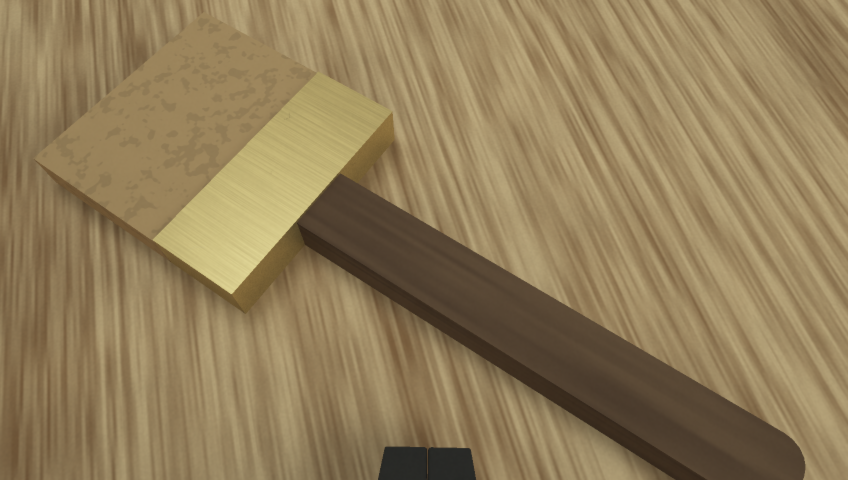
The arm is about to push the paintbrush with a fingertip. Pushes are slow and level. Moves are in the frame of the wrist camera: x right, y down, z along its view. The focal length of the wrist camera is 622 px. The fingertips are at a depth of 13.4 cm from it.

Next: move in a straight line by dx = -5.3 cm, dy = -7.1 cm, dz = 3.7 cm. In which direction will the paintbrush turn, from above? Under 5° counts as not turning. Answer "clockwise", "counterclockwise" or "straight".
clockwise
